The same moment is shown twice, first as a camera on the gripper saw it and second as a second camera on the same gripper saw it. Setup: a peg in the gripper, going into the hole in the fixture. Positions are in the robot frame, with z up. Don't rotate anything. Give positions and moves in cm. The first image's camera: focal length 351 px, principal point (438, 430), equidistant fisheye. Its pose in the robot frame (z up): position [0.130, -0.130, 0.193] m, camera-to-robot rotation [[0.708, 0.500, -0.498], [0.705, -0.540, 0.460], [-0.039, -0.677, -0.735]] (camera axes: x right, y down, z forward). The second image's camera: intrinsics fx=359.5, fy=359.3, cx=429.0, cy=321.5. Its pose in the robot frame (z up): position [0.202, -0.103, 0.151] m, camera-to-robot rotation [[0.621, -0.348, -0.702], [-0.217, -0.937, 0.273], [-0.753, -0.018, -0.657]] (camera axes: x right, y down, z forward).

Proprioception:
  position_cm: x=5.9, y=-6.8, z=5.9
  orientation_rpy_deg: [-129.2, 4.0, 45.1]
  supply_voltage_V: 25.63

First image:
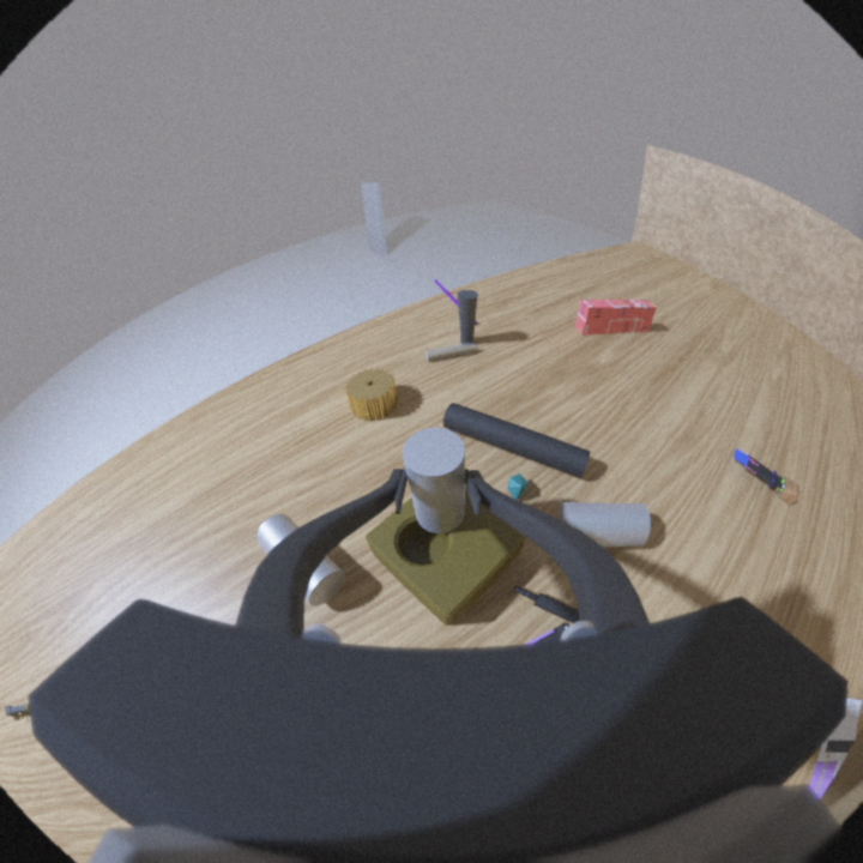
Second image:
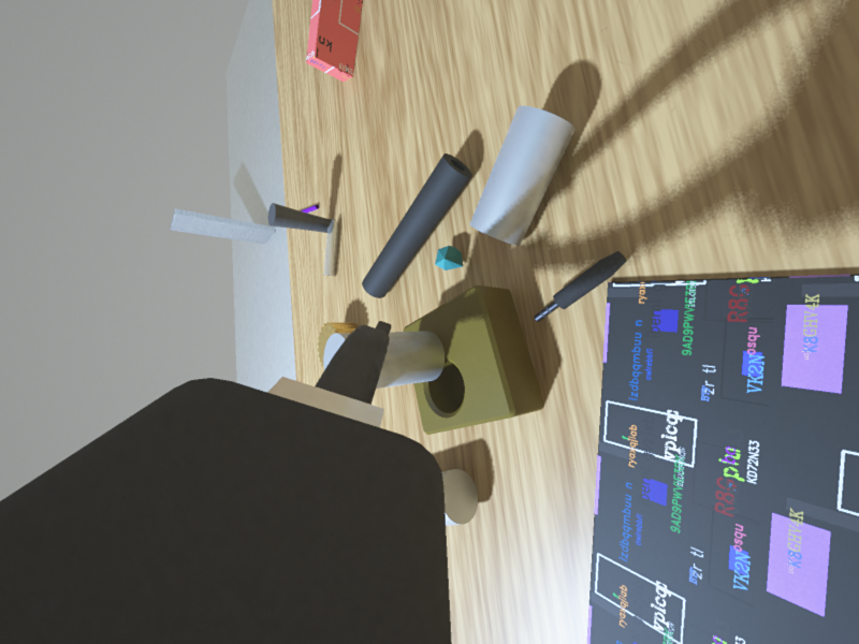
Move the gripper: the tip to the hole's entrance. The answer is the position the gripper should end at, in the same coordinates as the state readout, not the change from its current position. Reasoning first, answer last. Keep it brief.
Now at x=5.9, y=-6.8, z=5.9
Move by x=0.5, y=-1.8, z=-0.1
x: 5.9 + 0.5 = 6.4
y: -6.8 - 1.8 = -8.6
z: 5.9 - 0.1 = 5.8
Answer: x=6.4, y=-8.6, z=5.8
